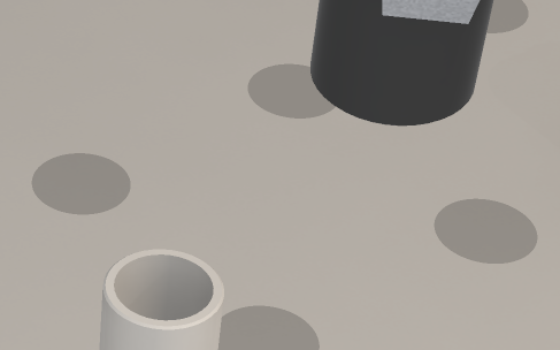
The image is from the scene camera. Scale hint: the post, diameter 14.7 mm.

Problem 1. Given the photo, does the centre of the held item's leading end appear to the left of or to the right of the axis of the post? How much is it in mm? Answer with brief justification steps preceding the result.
Lower end at (391, 75), post at (163, 286)
Gap along the axis ≈ 18.2 mm
Pushed straight on, it lands at (371, 193)
Its miss has a component of 193.6 px to the right
Scale that way ≈ 8.09 px/mm
Offset = 193.6 / 8.09 = 23.9 mm
So: right, 23.9 mm
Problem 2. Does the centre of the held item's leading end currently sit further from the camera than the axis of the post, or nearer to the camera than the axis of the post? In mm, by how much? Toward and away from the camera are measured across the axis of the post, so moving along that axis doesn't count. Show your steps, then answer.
Lower end at (391, 75), post at (163, 286)
Gap along the axis ≈ 18.2 mm
Pushed straight on, it lands at (371, 193)
Its miss has a component of 118.1 px further from the camera
Scale that way ≈ 5.1 px/mm
Offset = 118.1 / 5.1 = 23.2 mm
So: further, 23.2 mm
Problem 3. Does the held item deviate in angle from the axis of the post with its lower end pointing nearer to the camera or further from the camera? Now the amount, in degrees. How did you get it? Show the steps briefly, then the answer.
If it were straight, the held item would be seen about 56° from end-on
It's seen about 53° from end-on
Its rear end leans 56 - 53 = 3° nearer to the camera, so its lower end points further from the camera
So: further, 3°
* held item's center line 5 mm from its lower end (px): (397, 42)
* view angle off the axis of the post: 49°
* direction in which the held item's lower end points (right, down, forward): [0.00, 0.71, 0.71]
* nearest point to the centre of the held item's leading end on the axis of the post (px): (173, 167)
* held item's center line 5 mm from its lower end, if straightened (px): (398, 41)
